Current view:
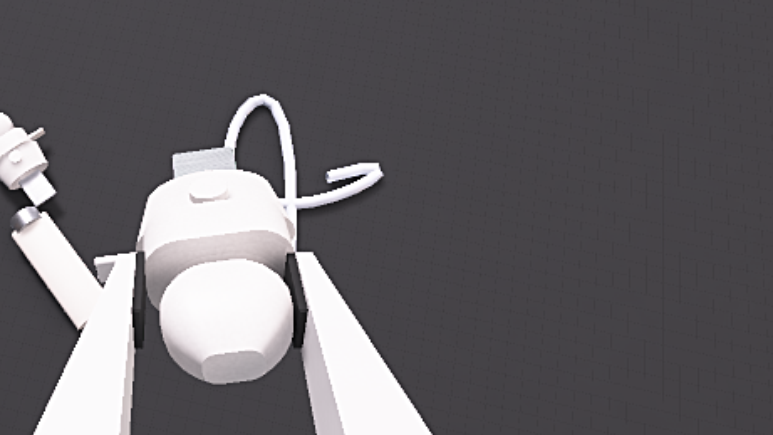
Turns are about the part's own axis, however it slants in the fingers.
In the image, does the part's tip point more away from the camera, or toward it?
Away
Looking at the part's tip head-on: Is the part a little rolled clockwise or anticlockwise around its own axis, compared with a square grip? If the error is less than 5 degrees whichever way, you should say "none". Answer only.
Clockwise
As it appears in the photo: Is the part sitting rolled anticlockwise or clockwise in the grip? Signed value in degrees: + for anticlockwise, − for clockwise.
7
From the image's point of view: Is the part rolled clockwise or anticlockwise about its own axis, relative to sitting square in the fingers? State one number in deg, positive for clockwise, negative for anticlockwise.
-7
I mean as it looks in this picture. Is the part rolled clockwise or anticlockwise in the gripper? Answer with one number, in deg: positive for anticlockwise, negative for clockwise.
7
